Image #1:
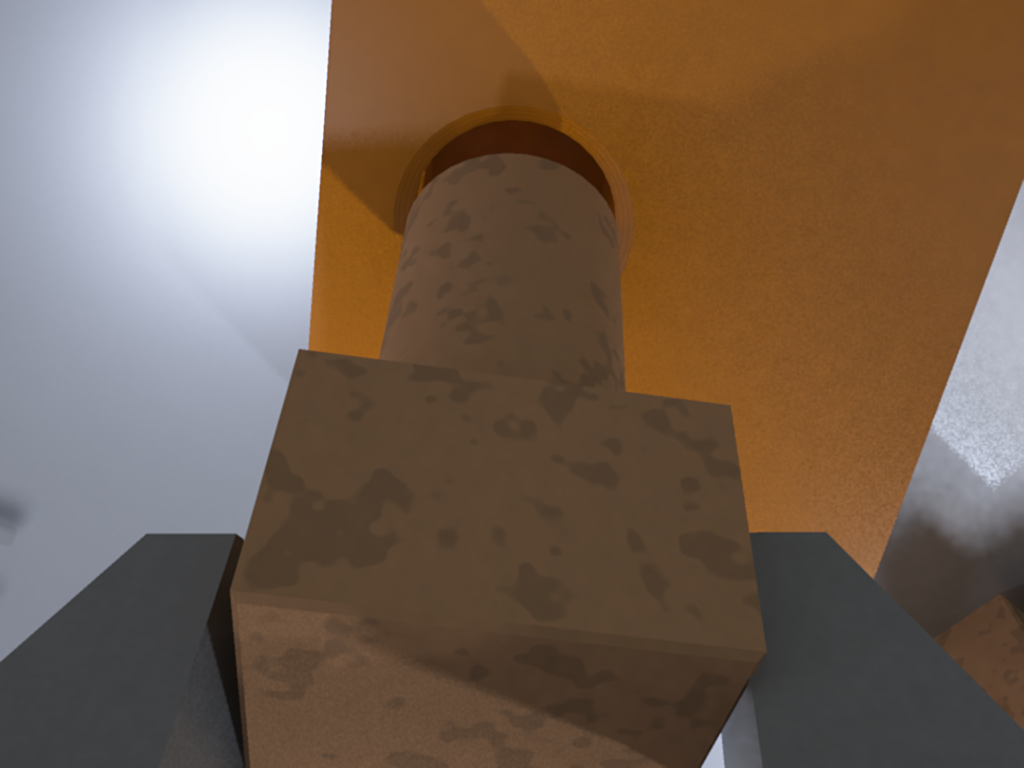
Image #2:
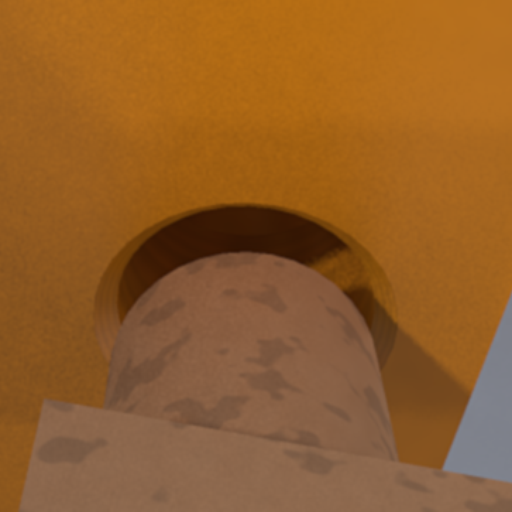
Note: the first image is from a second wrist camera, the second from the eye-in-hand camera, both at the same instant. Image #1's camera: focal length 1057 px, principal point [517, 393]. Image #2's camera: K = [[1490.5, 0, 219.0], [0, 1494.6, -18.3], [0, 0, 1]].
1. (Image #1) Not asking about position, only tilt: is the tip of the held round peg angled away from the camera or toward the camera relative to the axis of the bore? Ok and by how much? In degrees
17° toward
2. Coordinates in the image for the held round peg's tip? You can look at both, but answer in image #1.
[511, 247]
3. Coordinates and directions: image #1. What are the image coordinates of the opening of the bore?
[513, 228]
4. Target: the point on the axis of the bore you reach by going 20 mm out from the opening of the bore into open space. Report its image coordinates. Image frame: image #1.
[507, 290]
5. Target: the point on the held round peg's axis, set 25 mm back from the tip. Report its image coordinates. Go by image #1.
[499, 405]
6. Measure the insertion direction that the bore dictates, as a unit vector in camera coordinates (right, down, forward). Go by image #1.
[0.03, -0.45, 0.89]
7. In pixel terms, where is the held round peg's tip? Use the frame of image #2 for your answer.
[243, 377]
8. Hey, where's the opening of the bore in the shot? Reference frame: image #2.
[245, 322]
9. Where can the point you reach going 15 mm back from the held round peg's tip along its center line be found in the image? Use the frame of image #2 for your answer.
[246, 471]
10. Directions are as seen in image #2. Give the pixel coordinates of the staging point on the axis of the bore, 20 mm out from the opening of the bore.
[241, 497]
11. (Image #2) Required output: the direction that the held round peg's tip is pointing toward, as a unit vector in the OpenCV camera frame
[0.00, -0.23, 0.97]
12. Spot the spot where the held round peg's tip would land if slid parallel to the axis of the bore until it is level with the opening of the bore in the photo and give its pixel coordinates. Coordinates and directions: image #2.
[245, 322]
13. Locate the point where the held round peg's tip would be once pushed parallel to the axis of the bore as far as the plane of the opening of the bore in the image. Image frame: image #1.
[513, 227]
